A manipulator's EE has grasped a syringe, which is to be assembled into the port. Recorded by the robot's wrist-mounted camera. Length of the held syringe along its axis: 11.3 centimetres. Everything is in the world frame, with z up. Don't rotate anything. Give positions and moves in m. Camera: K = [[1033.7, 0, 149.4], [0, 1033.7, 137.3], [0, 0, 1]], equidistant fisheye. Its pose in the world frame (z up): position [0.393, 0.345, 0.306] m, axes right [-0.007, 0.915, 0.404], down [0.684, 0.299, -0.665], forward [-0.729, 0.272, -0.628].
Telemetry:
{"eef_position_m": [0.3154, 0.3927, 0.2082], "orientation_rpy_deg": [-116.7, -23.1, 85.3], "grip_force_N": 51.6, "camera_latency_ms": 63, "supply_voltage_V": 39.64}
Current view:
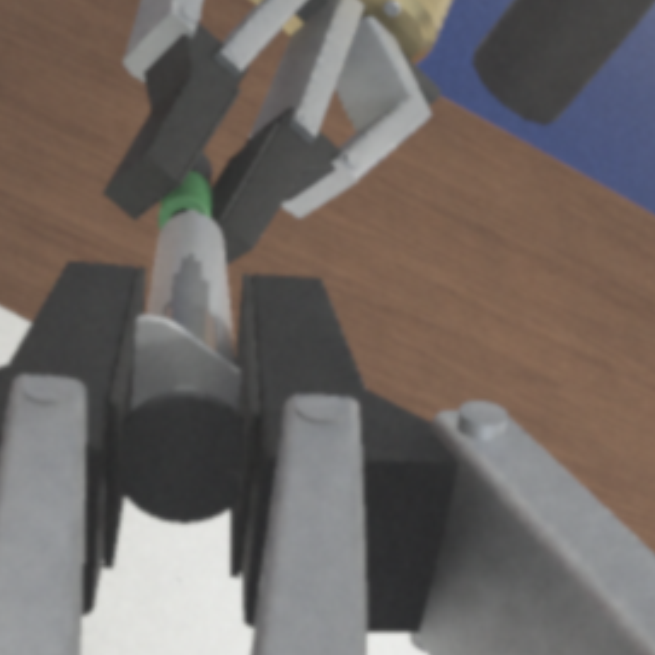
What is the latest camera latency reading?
63 ms
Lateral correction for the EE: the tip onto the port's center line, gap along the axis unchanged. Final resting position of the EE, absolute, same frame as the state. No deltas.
[0.3174, 0.3926, 0.2039]
